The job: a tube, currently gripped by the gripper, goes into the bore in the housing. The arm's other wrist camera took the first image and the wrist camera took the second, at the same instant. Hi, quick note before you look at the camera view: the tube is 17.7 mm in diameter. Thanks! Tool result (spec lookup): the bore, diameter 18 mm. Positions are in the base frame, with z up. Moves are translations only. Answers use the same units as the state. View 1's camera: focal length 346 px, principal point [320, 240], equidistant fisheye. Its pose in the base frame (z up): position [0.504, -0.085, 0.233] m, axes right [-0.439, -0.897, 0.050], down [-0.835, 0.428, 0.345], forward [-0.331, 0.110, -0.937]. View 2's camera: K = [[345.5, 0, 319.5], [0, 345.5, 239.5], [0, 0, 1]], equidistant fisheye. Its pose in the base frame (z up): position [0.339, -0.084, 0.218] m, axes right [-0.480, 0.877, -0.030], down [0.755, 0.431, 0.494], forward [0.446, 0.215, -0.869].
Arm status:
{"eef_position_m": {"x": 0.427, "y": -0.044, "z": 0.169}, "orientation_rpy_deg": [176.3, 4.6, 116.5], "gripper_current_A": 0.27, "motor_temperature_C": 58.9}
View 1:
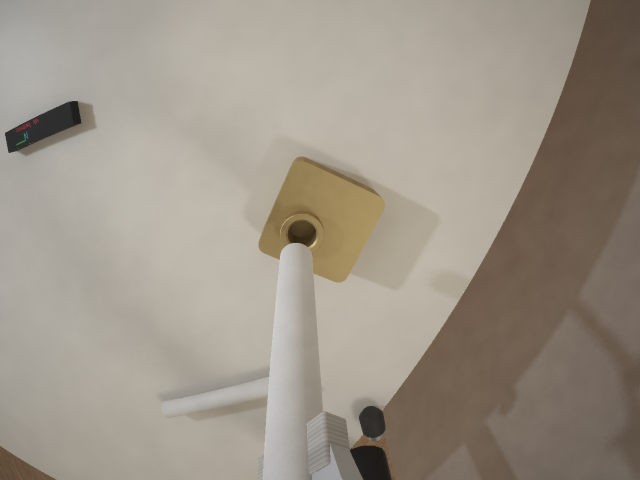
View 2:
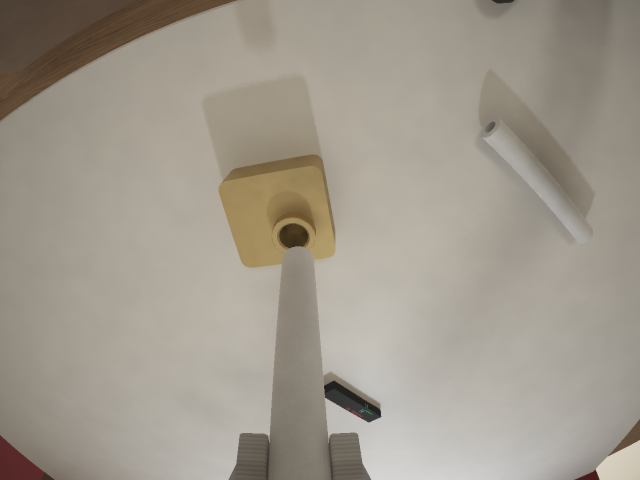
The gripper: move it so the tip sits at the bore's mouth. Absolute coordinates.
{"x": 0.429, "y": -0.049, "z": 0.144}
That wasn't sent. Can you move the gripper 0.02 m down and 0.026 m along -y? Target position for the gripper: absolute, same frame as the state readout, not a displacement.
{"x": 0.427, "y": -0.070, "z": 0.149}
